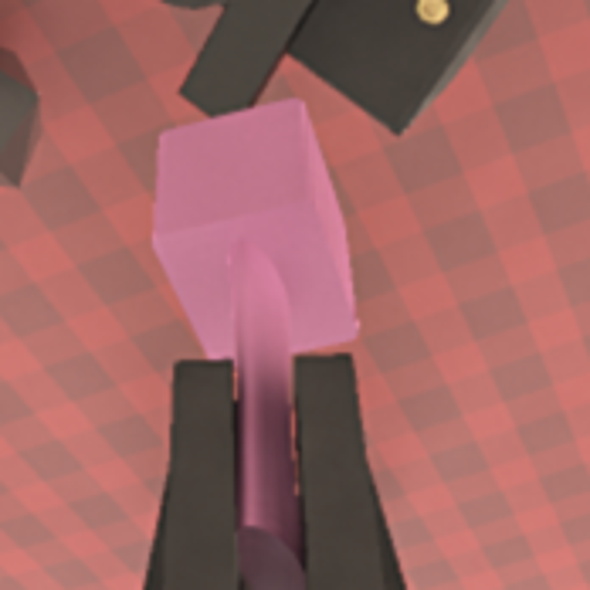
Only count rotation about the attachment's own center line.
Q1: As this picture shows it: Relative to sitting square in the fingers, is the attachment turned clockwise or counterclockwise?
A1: counterclockwise

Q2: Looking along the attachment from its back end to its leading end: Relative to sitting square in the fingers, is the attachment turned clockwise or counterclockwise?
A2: counterclockwise

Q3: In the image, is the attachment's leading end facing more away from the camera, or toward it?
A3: away
